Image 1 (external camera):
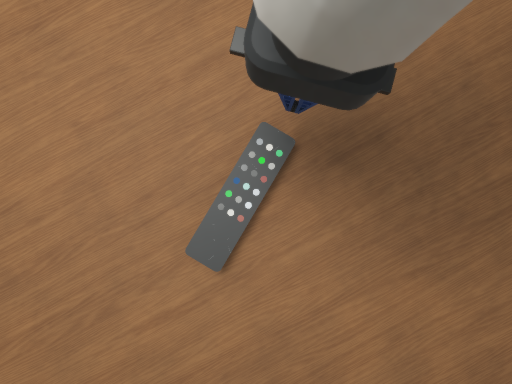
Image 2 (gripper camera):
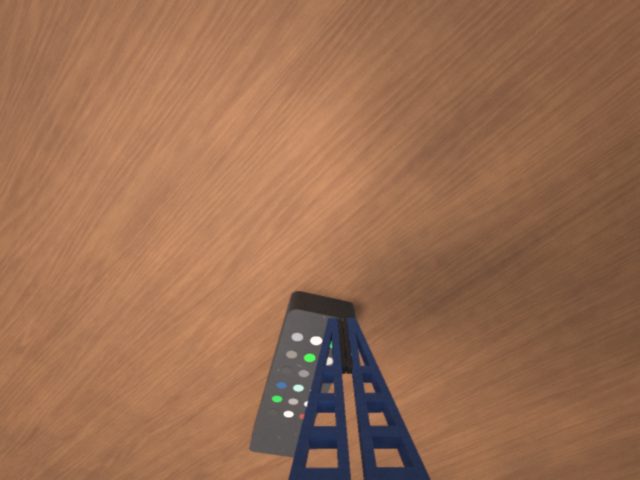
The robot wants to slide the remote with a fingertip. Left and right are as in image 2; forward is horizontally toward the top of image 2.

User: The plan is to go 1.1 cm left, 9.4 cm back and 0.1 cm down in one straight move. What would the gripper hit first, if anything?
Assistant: Nothing
